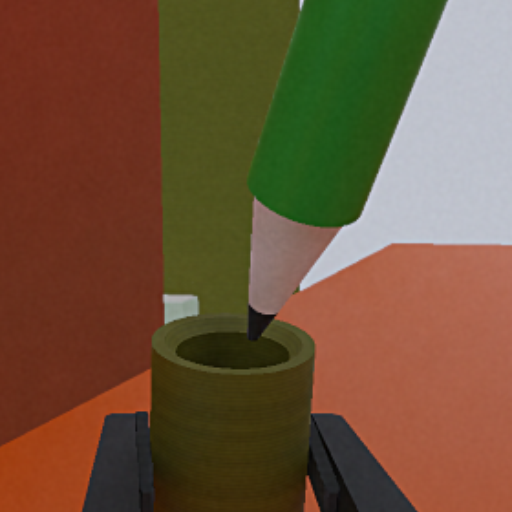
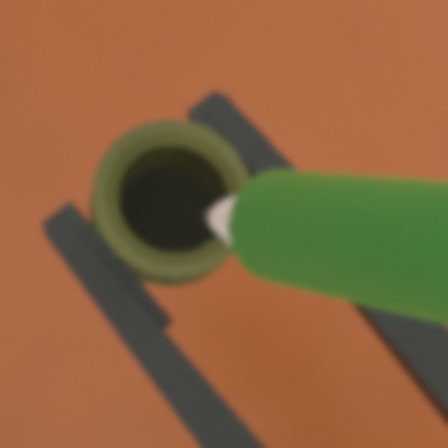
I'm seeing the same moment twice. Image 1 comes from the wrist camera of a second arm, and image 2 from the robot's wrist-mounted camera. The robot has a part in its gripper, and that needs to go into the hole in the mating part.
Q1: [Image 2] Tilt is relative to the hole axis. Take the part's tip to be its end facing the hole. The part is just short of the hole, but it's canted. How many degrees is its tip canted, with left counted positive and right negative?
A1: +20°
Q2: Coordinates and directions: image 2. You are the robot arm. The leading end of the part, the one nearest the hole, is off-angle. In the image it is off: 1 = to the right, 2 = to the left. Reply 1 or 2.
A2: 2
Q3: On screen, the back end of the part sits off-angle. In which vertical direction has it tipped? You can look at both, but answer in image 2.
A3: Down
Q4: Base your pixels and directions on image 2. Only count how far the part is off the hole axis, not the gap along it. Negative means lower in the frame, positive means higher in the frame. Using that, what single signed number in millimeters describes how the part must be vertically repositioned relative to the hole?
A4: +2.5 mm
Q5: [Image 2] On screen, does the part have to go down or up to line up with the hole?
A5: Up
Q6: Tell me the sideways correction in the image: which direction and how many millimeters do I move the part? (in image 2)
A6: Left, 4.5 mm
